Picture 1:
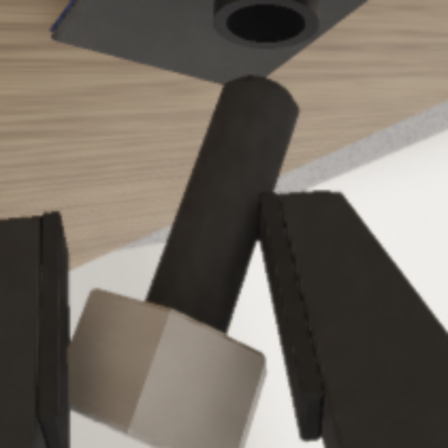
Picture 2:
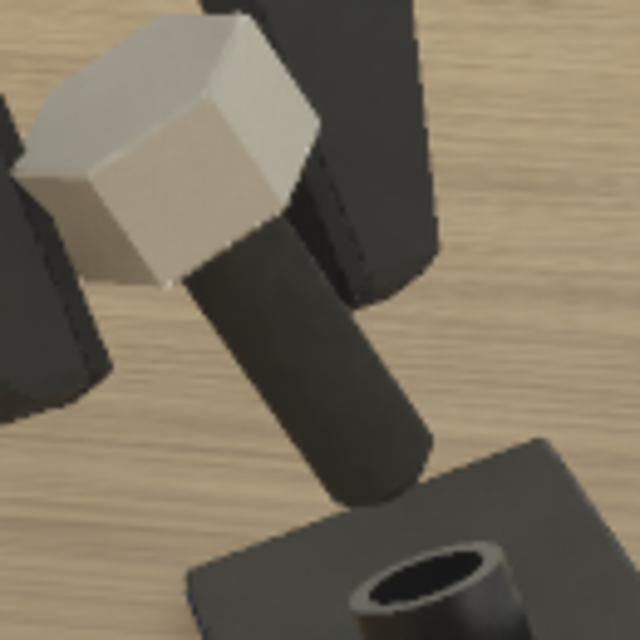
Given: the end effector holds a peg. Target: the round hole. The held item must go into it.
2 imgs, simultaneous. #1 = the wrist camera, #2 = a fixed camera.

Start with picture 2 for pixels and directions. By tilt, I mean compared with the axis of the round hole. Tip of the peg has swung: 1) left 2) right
2

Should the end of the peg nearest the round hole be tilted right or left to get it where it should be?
left

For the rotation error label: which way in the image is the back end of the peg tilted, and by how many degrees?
Left, 13°

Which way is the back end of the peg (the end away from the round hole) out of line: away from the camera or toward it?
Toward it

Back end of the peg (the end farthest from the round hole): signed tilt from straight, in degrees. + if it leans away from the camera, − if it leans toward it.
-11°

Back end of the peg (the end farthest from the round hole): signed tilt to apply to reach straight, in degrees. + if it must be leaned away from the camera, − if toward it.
11°
